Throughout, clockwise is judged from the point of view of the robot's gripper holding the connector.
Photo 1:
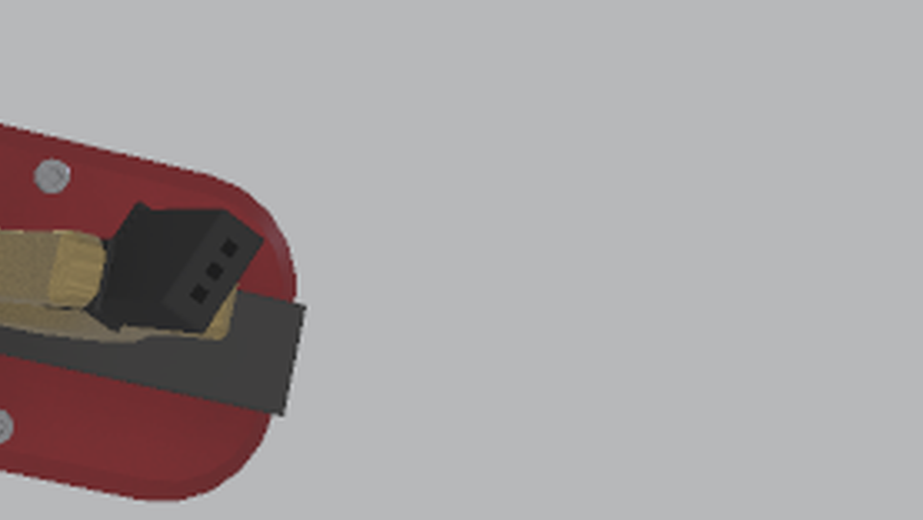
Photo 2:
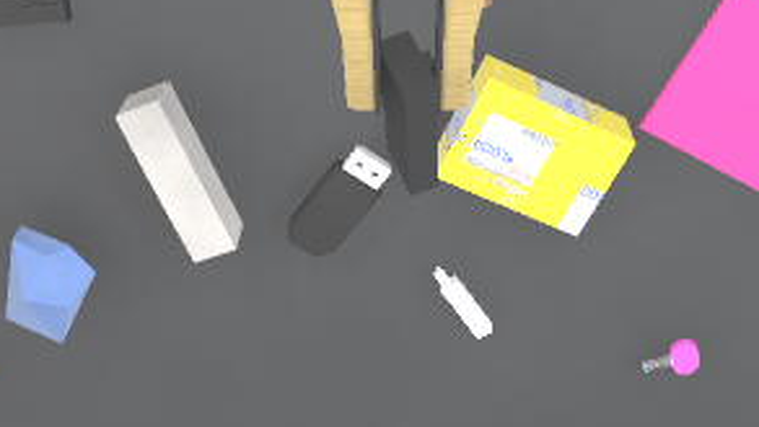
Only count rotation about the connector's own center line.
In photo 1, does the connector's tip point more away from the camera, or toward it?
toward
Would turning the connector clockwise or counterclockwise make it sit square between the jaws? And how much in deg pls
clockwise, 22.4°
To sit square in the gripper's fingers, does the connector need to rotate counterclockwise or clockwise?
clockwise
